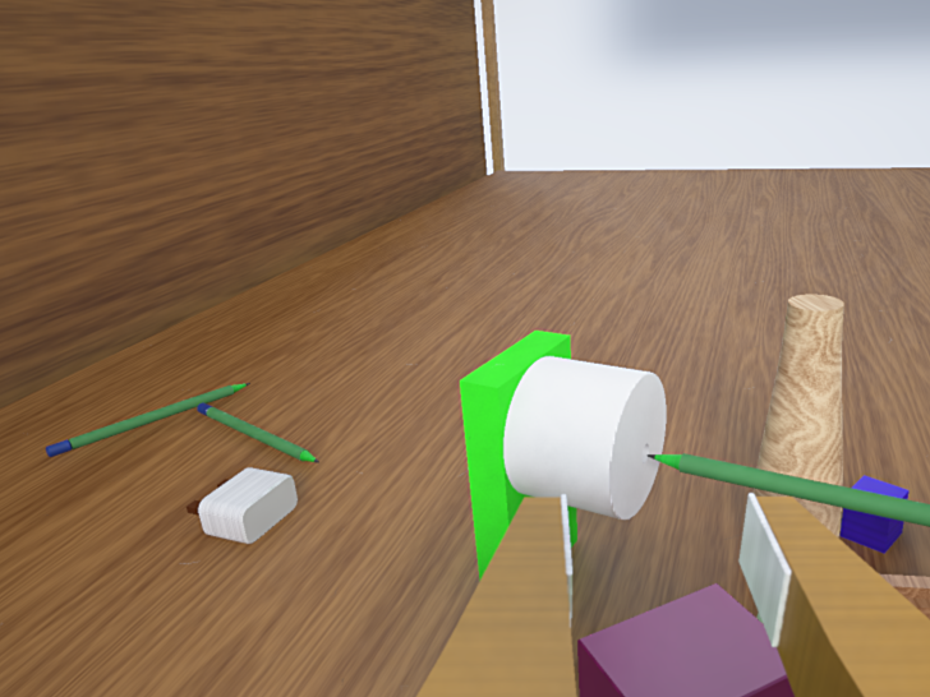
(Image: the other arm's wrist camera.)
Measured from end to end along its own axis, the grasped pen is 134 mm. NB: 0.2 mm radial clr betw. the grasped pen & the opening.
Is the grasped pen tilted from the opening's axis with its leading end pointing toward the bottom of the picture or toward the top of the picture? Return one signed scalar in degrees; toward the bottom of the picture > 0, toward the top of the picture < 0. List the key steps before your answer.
Leading end at [647, 455]
50 mm back along its center line: [777, 483]
If it were straight, that would be at [777, 483]
The difference has a component of 0.1 px toward the top of the picture
At about 2.79 px/mm, that's 0.1 / 2.79 = 0.0 mm
Its rear end leans asin(0.0 / 50) = 0° that way
So: 0

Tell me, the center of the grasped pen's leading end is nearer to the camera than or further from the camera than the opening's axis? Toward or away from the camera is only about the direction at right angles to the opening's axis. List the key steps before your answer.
Leading end at [647, 455], opening at [645, 453]
Gap along the axis ≈ 2.4 mm
Pushed straight in, it lands at [641, 454]
Its miss has a component of 3.9 px nearer to the camera
Scale that way ≈ 0.83 px/mm
Offset = 3.9 / 0.83 = 4.7 mm
So: Nearer
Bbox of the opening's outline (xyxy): [641, 443, 649, 463]
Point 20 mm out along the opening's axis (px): [694, 463]
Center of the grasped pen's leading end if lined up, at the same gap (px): [651, 454]
